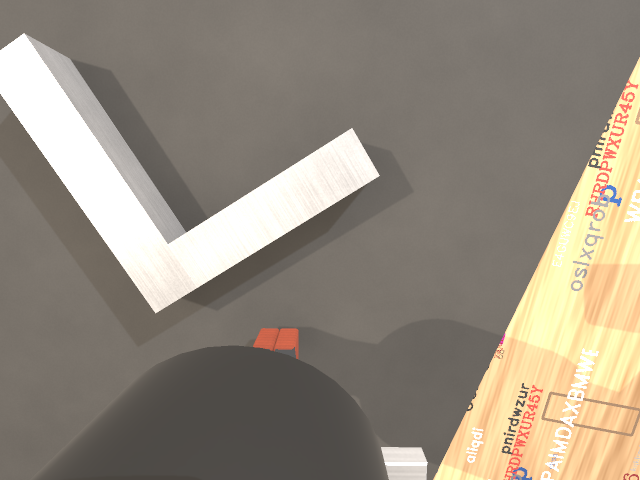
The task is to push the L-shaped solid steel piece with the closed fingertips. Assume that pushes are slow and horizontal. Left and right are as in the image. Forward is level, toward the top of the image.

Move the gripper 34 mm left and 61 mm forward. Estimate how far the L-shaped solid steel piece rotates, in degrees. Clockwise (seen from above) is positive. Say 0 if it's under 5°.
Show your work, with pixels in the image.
The push goes from [279, 344] to [206, 224].
In the image, it goes mostly up.
The center of mass is at [182, 194].
The push's line passes through the center of mass.
Pushing up, through the center of mass, slides it with almost no turn.
Answer: 0
